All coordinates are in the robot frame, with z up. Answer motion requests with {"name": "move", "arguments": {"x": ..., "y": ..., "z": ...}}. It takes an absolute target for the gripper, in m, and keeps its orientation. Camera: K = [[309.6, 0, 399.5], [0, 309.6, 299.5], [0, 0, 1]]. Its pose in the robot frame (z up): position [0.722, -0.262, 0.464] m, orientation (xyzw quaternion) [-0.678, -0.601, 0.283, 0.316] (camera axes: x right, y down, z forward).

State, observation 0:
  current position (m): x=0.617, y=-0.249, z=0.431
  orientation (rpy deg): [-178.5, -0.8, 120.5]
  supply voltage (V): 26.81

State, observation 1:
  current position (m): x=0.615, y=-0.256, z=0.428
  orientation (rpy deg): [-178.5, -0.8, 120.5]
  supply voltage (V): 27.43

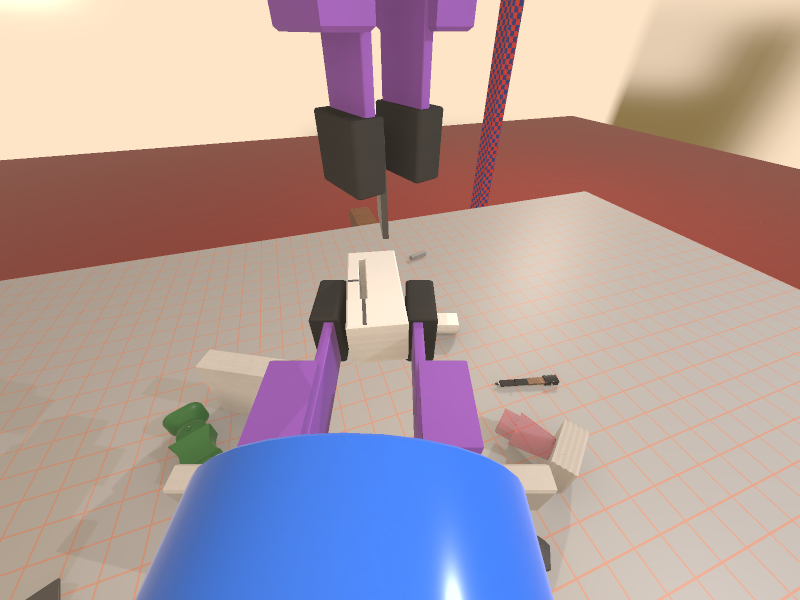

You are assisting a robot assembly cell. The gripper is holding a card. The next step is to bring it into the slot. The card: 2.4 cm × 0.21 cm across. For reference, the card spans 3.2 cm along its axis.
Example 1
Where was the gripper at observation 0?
x=0.617, y=-0.249, z=0.431
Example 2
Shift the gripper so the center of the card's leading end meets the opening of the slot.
{"name": "move", "arguments": {"x": 0.629, "y": -0.265, "z": 0.415}}
